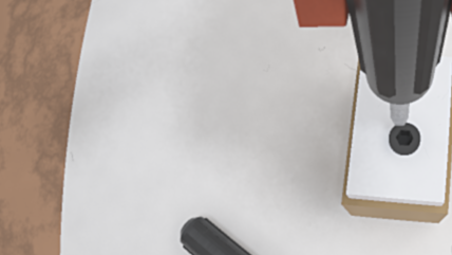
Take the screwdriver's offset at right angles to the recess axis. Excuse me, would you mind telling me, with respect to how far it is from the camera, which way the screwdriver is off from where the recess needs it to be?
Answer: Too far from the camera
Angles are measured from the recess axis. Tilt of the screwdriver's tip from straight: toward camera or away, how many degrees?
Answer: Away, 2°
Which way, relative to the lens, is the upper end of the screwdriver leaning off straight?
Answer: Toward the lens
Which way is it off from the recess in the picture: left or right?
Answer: Left
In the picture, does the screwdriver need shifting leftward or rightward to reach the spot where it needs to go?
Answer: It needs shifting rightward.
